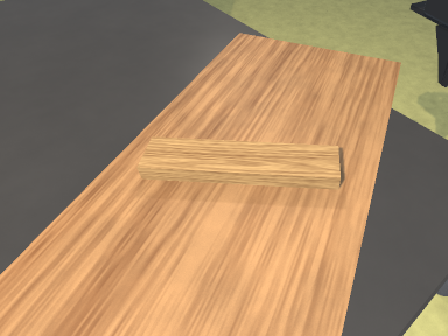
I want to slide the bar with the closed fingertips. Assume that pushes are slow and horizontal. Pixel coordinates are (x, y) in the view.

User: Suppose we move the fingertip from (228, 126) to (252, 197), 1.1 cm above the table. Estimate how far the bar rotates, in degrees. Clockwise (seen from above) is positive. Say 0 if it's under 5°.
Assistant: -33
